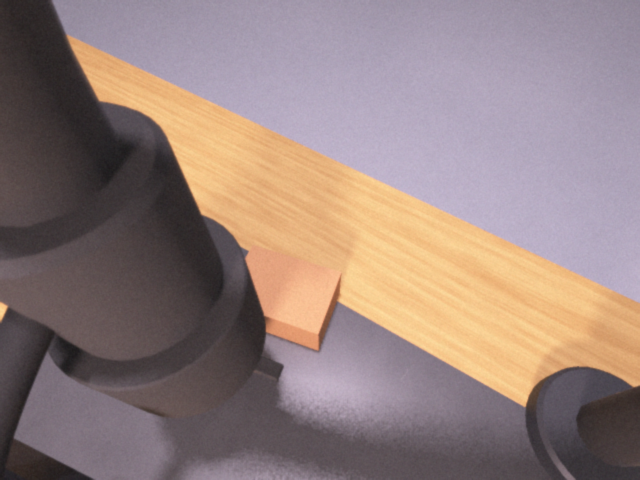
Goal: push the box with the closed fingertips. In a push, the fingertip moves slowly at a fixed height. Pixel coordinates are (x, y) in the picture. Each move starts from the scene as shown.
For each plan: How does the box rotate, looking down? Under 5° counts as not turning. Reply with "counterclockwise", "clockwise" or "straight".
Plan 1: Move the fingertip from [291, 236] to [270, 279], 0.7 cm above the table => counterclockwise
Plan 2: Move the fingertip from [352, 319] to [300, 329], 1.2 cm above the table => clockwise
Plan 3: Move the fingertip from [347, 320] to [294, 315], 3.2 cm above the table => clockwise
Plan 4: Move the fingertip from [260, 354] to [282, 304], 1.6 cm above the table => straight
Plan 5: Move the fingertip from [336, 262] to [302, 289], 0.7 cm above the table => straight
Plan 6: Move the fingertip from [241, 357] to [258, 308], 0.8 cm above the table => clockwise
